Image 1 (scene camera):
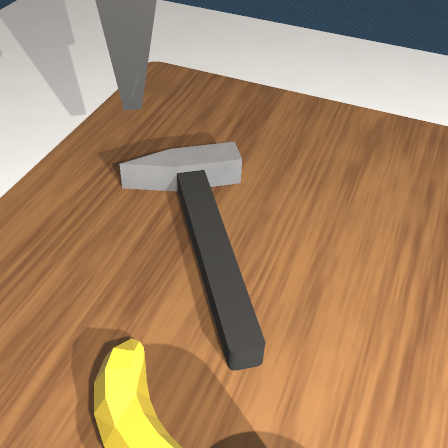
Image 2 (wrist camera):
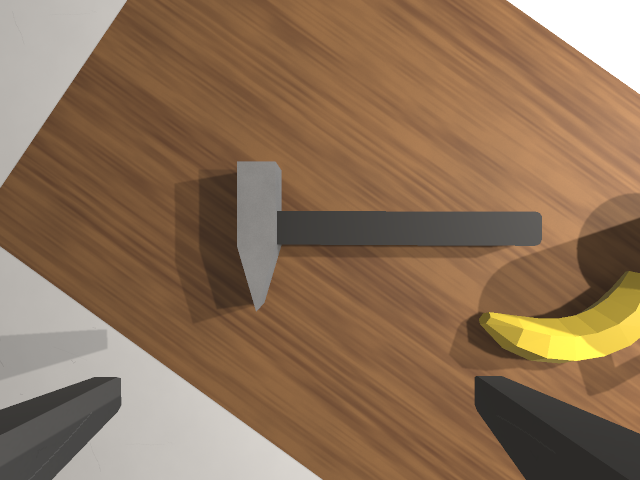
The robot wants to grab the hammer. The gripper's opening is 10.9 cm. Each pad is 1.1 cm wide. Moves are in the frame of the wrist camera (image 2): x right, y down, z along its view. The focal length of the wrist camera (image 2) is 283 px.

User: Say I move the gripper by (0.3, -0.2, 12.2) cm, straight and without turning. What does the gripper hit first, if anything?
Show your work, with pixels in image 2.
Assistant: Path of the gripper's tip: (295, 391) to (313, 300)
Height above the table: 14.0 cm to 1.8 cm
Nothing is in the way.
Answer: Nothing

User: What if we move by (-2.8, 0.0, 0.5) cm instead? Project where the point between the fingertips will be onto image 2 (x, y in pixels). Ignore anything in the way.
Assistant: (210, 383)
